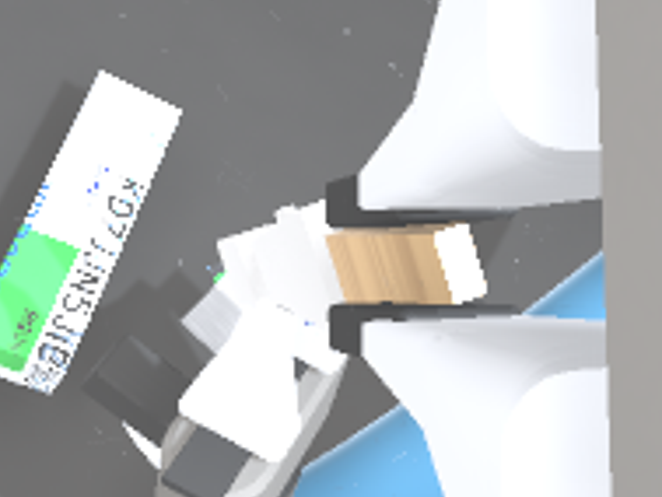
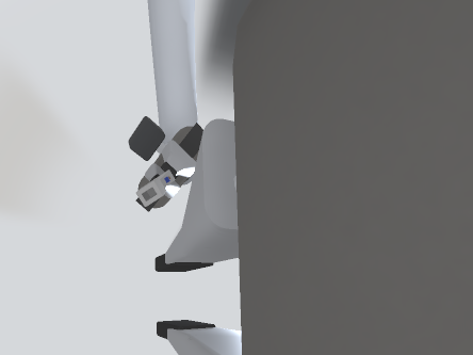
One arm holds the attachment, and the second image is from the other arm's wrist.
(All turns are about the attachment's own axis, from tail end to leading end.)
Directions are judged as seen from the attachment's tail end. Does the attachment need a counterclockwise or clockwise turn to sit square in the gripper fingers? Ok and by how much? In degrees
Clockwise, 17.2 deg
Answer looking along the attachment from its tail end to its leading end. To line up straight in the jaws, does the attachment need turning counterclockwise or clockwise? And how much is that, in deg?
Clockwise, 17.2 deg
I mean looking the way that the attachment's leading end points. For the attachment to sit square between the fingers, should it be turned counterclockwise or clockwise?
Clockwise
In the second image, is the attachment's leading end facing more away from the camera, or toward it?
Toward
